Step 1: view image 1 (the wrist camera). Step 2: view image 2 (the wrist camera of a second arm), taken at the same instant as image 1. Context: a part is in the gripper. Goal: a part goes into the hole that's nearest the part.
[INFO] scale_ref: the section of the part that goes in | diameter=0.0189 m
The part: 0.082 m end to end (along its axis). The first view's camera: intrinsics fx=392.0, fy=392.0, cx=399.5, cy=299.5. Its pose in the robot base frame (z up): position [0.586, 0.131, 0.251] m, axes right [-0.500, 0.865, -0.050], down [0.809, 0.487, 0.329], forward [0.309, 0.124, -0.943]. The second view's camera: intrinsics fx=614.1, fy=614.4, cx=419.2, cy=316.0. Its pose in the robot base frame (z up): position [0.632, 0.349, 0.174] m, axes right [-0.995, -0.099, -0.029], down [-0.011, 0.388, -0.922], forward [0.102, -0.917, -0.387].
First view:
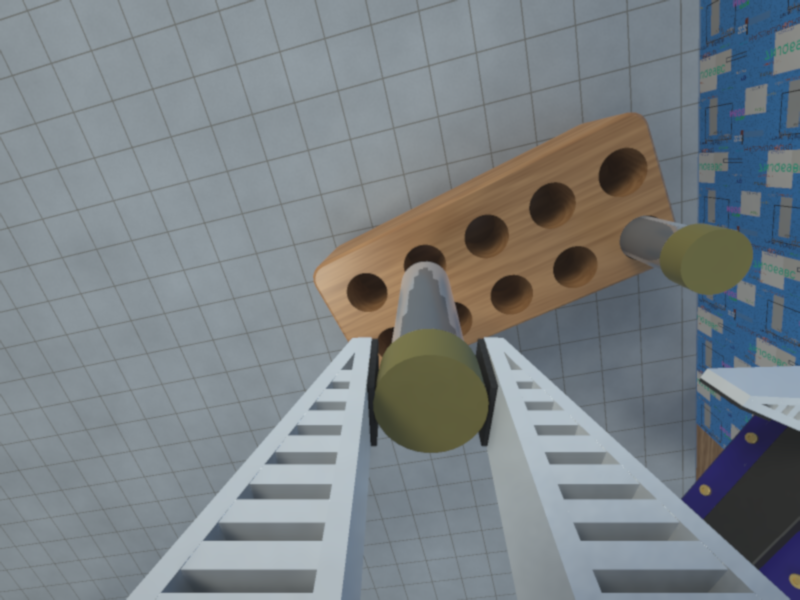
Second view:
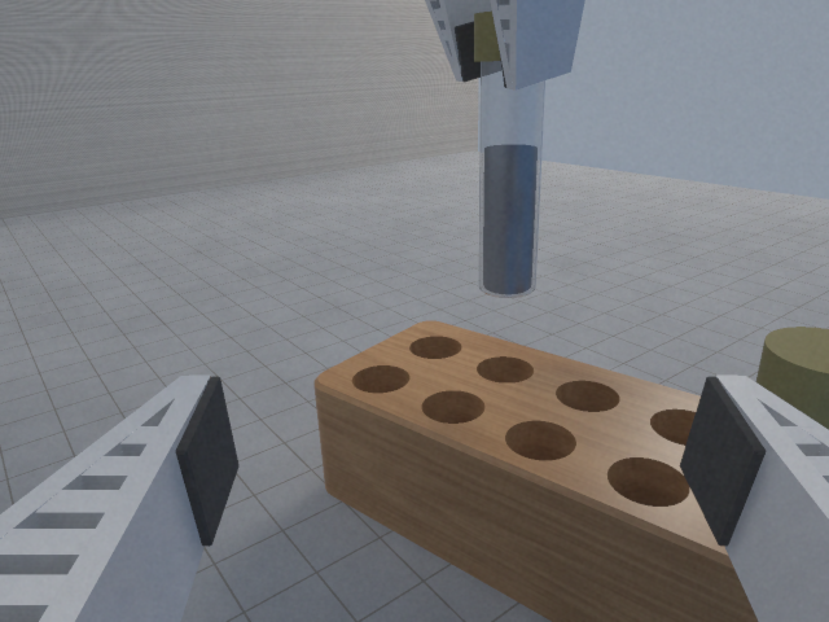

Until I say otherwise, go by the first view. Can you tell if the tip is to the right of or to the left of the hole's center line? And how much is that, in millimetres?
left, 0.2 mm
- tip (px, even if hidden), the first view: [425, 284]
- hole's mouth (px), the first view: [424, 265]
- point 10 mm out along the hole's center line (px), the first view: [425, 271]
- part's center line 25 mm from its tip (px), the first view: [426, 306]
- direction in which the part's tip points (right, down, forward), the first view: [0.05, -0.33, 0.94]
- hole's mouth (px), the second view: [505, 369]
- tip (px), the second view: [506, 289]
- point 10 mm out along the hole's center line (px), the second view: [505, 343]
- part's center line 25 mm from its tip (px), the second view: [509, 214]
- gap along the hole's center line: 29.9 mm
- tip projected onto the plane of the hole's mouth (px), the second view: [504, 369]
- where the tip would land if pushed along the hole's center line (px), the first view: [424, 265]
